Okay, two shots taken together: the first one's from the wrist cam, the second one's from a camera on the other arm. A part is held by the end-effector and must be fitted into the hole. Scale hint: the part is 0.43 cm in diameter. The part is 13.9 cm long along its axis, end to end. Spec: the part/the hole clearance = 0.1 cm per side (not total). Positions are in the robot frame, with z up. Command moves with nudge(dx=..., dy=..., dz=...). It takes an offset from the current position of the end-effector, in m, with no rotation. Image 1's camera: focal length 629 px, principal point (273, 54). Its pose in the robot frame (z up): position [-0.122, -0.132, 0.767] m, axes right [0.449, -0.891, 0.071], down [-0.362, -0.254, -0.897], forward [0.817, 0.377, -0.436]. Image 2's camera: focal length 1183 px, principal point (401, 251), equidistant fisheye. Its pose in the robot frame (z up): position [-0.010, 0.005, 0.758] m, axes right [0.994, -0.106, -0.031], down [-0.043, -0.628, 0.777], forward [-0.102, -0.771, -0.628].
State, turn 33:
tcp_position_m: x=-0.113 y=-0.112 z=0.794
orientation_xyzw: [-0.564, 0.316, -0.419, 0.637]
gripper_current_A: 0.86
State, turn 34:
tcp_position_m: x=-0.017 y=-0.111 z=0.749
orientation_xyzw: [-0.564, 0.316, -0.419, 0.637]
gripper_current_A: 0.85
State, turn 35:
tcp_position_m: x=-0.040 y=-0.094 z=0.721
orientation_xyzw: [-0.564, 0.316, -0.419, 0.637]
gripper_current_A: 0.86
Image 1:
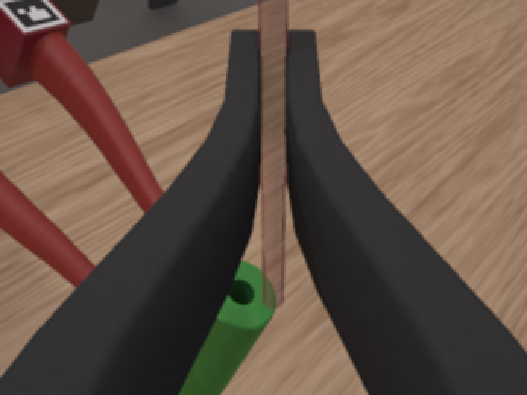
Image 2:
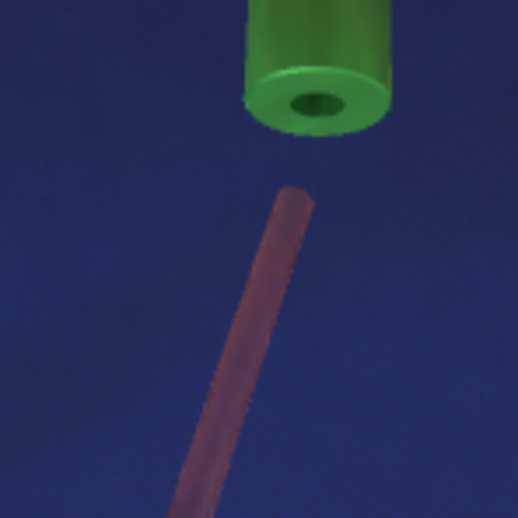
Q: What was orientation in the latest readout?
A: [-0.564, 0.316, -0.419, 0.637]
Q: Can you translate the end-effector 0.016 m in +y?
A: nudge(dx=0.000, dy=0.016, dz=0.000)
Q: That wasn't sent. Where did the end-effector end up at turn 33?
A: x=-0.113 y=-0.112 z=0.794
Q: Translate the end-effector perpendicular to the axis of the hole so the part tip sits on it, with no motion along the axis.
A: nudge(dx=0.004, dy=0.006, dz=0.002)
